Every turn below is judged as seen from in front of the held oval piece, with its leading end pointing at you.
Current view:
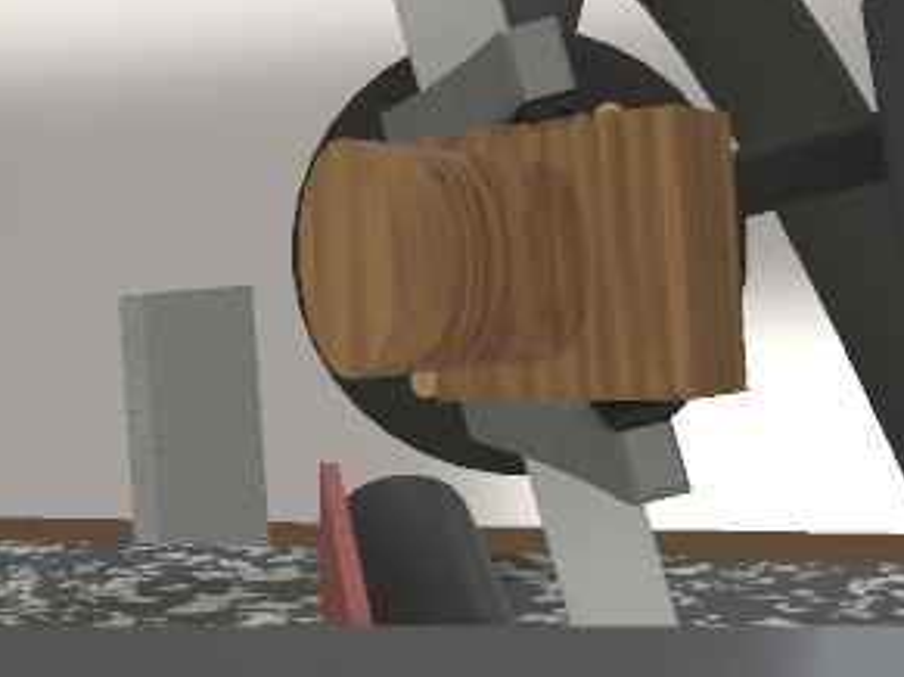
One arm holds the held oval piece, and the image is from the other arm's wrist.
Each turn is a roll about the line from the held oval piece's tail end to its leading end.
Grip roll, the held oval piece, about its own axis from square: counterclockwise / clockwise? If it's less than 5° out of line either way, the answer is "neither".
Clockwise
